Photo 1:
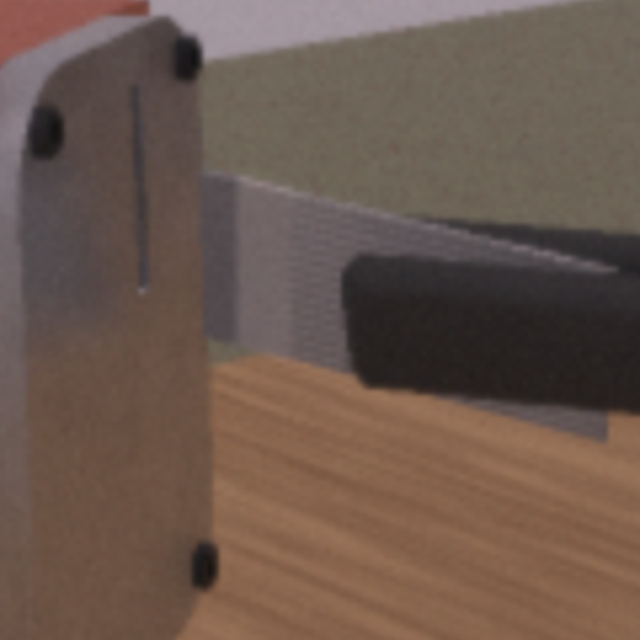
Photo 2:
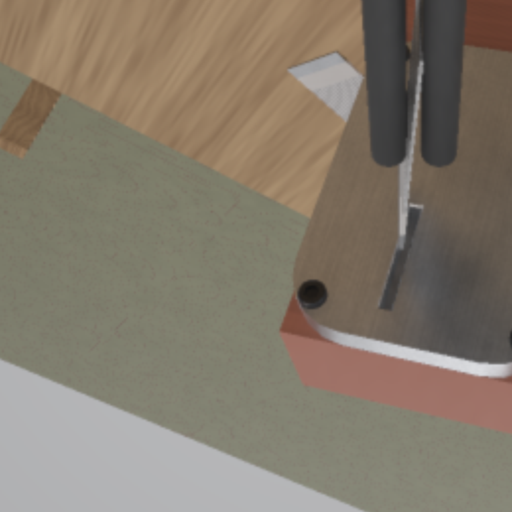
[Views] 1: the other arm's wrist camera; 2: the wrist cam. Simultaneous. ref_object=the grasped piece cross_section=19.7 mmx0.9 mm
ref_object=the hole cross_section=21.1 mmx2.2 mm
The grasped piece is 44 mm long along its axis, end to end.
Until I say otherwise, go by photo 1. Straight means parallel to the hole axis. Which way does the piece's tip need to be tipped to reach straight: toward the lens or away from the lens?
Toward the lens, by 4°.
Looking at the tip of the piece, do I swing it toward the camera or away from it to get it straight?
Toward
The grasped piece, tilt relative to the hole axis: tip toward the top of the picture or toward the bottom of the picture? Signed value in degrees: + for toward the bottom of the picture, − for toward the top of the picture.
-10
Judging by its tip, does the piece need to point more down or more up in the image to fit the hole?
down
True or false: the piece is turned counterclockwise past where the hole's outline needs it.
True
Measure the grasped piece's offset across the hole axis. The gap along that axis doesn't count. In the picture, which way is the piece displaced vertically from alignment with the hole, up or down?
Down
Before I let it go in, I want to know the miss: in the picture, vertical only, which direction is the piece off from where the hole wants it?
Down
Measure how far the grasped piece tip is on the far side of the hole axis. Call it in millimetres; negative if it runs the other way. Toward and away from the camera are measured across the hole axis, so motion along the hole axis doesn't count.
2.9
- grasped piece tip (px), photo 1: [203, 253]
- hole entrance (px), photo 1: [140, 188]
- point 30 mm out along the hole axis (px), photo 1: [424, 201]
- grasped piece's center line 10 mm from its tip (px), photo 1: [291, 276]
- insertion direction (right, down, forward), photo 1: [-0.96, -0.03, 0.27]
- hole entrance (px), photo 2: [400, 255]
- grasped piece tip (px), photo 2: [401, 204]
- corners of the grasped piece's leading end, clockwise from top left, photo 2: [399, 162], [403, 162], [403, 249], [398, 249]
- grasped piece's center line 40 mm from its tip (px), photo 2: [418, 37]
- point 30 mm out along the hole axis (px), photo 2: [383, 162]
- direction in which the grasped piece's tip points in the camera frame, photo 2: [-0.07, 0.69, 0.72]
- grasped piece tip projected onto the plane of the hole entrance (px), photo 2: [404, 221]
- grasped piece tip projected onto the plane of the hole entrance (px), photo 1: [147, 250]
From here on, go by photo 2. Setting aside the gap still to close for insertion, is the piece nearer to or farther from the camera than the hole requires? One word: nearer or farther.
farther
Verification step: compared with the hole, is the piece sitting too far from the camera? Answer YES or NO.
YES
